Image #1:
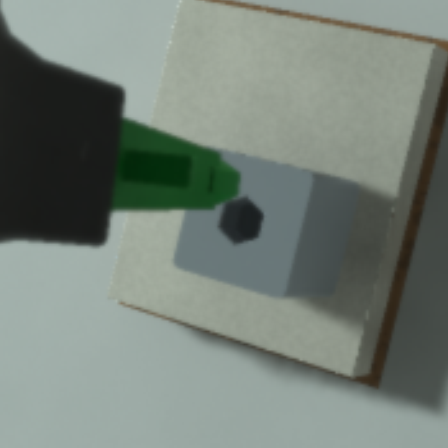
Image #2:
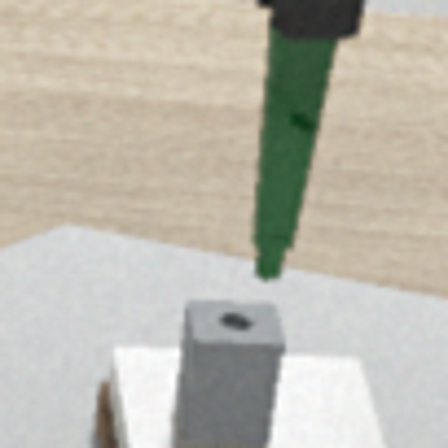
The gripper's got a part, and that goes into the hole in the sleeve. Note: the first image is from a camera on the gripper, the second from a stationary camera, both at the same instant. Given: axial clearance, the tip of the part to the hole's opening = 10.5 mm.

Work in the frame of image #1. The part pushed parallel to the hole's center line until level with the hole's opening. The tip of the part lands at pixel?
[250, 187]

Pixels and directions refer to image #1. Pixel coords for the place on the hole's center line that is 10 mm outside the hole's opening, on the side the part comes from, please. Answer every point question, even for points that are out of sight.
[213, 217]

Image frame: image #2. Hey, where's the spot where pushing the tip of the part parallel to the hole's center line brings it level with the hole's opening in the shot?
[260, 323]

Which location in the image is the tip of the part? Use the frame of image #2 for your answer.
[267, 275]

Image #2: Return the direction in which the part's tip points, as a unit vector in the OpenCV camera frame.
[-0.03, 0.87, 0.49]

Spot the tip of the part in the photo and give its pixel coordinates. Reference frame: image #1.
[222, 182]

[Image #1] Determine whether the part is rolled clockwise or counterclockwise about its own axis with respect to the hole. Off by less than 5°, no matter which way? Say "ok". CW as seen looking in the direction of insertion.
counterclockwise

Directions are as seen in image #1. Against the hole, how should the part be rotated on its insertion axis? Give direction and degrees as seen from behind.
Clockwise 7.9°

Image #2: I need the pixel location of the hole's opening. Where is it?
[235, 321]

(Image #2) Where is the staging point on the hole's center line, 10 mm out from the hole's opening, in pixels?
[242, 276]

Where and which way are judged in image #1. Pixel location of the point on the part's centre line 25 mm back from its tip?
[141, 169]

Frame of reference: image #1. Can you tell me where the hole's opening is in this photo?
[241, 220]

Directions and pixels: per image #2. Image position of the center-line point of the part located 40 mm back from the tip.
[295, 85]

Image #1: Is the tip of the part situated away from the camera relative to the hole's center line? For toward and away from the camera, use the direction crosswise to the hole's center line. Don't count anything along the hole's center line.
no

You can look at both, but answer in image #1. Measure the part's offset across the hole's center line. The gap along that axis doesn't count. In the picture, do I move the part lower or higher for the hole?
Move it lower in the picture.
